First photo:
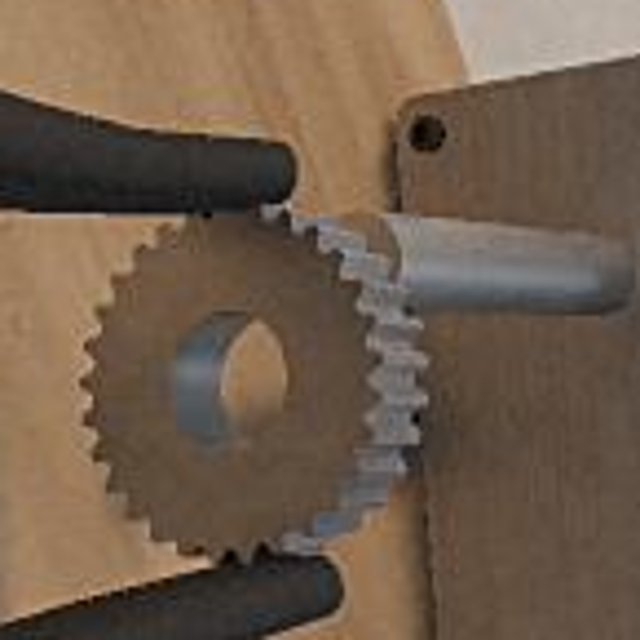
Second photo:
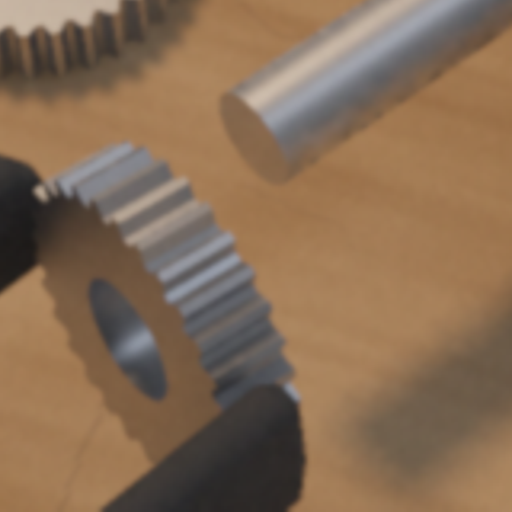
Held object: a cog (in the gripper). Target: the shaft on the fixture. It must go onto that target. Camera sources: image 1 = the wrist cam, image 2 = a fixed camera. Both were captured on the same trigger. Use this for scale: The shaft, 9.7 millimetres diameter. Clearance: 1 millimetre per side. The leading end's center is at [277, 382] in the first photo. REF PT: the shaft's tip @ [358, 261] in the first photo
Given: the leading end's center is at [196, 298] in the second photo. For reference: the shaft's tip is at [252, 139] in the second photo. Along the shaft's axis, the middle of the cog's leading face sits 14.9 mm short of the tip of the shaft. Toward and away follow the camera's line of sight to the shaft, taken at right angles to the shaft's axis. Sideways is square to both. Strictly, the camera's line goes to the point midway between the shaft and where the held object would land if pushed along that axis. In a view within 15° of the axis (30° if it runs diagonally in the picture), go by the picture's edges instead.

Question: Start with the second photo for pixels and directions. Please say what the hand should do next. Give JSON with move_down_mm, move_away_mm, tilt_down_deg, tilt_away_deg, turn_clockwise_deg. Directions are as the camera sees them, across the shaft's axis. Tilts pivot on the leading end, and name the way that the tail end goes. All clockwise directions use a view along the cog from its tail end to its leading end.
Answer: {"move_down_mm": -8.6, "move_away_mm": 7.2, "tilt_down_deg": 4, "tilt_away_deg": 1, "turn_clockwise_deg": 0}
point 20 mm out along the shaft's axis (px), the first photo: [217, 253]
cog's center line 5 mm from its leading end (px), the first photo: [241, 381]
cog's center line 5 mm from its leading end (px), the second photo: [147, 327]
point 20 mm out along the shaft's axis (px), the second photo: [70, 261]
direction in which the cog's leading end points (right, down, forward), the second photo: [0.76, -0.41, 0.50]
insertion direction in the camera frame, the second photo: [0.73, -0.47, 0.49]
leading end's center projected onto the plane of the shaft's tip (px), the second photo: [332, 204]
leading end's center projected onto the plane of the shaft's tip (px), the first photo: [378, 378]
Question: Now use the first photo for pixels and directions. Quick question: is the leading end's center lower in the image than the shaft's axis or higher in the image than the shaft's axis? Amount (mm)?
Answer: lower, 11.0 mm
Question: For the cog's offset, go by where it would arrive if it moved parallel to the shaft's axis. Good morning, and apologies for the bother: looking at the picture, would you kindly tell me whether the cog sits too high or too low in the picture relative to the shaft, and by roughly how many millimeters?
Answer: Too low, by 11.0 mm
